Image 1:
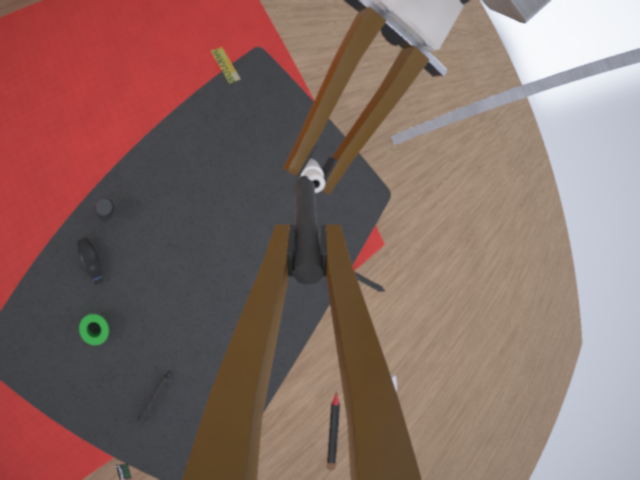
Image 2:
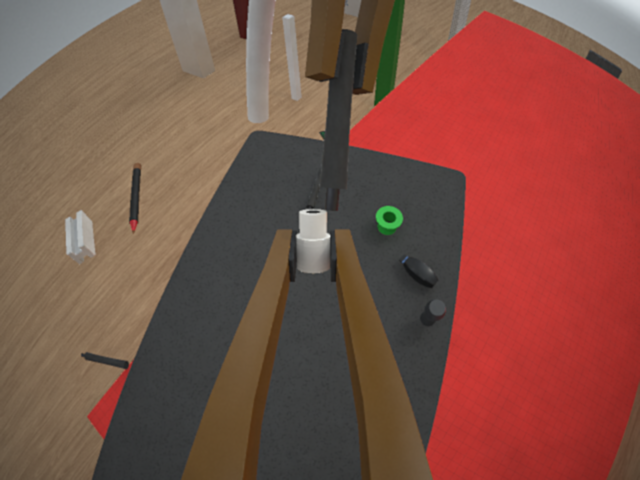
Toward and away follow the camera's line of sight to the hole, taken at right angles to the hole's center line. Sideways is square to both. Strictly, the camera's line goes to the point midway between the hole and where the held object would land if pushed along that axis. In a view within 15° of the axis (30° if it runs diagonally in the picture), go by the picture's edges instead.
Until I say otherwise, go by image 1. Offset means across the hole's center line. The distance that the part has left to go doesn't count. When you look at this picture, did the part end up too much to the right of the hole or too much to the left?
left
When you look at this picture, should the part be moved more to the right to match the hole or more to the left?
right
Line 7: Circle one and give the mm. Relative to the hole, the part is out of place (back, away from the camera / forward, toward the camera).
Forward, toward the camera, 5.8 mm
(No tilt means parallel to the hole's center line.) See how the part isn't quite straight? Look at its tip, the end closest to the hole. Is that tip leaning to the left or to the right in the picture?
Right
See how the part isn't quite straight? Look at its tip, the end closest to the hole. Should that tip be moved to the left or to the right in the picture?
Left
